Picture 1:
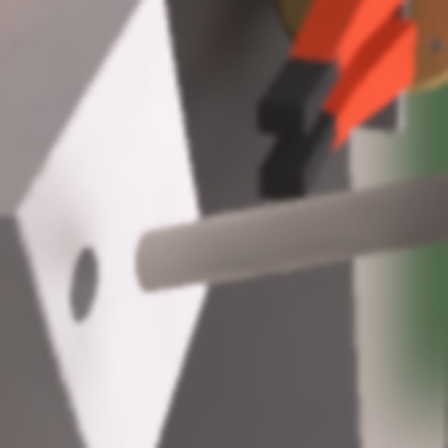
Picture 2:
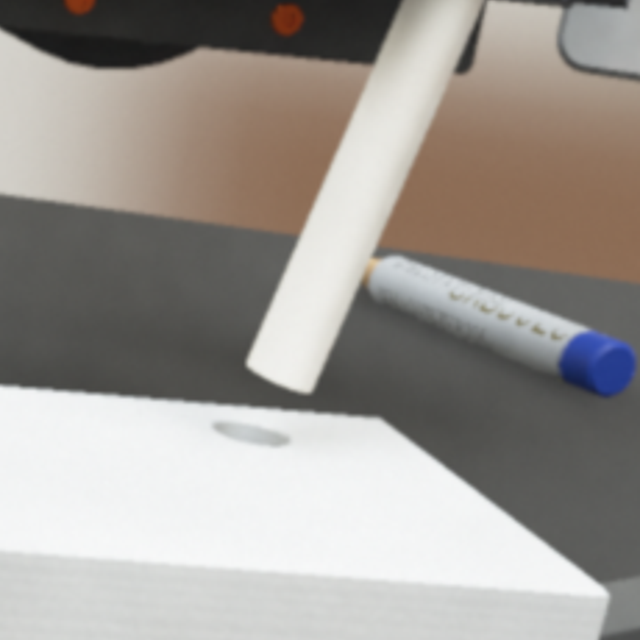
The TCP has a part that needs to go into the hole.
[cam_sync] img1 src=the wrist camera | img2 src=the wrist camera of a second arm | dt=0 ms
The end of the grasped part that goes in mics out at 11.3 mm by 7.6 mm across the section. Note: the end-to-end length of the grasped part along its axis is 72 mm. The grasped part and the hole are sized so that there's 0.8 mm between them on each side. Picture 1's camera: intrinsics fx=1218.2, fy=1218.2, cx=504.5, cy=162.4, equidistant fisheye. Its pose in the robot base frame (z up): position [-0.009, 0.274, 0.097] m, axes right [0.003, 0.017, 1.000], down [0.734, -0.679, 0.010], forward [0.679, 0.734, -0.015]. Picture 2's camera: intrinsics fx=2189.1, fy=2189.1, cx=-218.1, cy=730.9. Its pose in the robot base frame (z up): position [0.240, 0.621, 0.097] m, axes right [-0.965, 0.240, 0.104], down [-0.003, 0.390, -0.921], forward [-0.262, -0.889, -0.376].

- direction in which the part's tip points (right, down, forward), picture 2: [-0.33, 0.88, 0.34]
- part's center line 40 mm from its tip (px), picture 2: [423, 46]
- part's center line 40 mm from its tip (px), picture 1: [418, 211]
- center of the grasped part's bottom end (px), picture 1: [148, 261]
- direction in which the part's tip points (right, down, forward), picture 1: [-0.97, 0.19, 0.14]
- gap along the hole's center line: 8.2 mm
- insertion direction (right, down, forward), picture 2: [-0.10, 0.92, 0.38]
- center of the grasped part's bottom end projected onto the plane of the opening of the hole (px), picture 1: [94, 259]
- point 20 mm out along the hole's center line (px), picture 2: [282, 269]

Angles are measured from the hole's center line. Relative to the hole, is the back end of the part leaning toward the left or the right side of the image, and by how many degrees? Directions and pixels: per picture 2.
Toward the right side, 13 degrees
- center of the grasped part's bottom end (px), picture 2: [278, 377]

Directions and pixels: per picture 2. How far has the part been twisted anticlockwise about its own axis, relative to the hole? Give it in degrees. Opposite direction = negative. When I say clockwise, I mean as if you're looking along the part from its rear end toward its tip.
2

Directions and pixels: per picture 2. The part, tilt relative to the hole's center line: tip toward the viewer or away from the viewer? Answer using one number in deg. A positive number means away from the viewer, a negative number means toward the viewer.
-4
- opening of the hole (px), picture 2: [251, 432]
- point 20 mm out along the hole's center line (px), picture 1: [221, 288]
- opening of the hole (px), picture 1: [85, 283]

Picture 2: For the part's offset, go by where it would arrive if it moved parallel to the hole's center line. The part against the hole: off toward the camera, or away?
toward the camera
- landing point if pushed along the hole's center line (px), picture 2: [265, 443]

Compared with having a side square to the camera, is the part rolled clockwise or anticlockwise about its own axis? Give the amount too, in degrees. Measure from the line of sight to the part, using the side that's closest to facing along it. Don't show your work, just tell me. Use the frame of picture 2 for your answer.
anticlockwise, 23 degrees
